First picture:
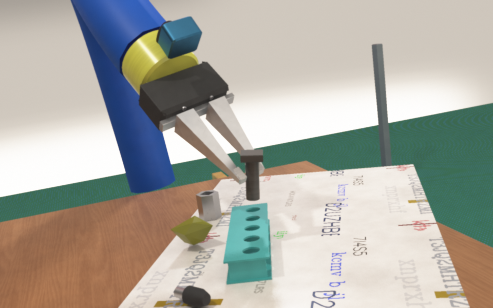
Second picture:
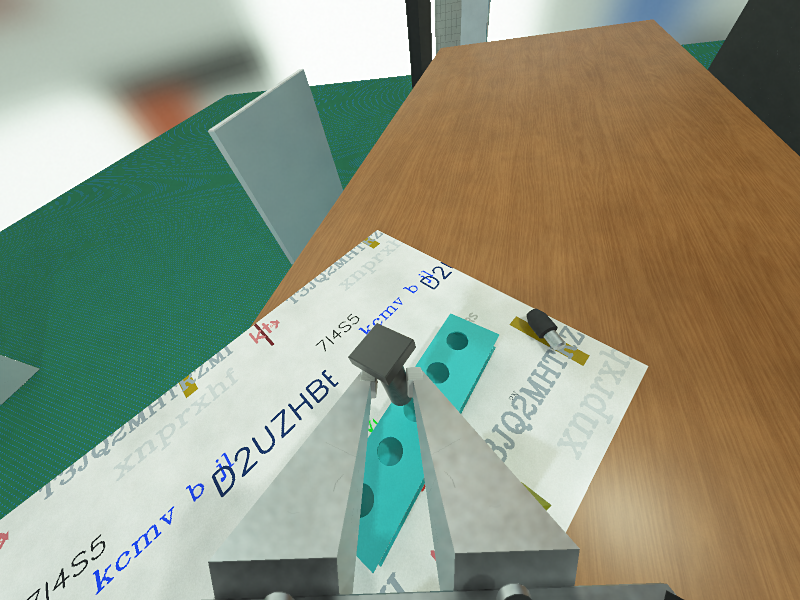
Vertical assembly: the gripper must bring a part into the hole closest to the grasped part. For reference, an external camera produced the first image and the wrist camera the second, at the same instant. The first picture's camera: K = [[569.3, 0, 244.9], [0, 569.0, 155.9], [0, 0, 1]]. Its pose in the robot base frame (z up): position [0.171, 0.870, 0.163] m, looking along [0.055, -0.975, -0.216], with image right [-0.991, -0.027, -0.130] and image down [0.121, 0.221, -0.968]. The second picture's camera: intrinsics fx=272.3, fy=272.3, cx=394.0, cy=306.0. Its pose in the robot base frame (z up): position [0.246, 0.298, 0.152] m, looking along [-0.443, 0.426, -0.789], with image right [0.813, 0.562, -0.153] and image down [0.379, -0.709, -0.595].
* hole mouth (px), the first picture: (252, 227)
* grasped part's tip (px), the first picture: (253, 198)
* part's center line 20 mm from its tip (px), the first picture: (252, 179)
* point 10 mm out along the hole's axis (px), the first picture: (250, 218)
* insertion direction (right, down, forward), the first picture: [0.13, 0.97, 0.22]
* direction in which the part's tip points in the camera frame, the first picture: [0.03, 0.96, 0.27]
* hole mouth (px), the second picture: (415, 409)
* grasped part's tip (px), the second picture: (400, 394)
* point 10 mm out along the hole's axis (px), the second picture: (414, 404)
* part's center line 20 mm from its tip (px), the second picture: (393, 377)
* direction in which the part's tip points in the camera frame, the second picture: [0.21, 0.66, 0.72]
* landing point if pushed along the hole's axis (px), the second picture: (406, 409)
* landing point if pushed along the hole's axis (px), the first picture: (256, 226)

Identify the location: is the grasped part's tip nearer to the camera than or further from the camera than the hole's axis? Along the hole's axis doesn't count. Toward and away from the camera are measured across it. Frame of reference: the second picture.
further

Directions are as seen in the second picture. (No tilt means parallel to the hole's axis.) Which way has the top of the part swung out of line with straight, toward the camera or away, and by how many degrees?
Away from the camera, 6.3°

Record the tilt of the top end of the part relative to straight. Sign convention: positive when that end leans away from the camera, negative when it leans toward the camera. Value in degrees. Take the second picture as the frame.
6.3°
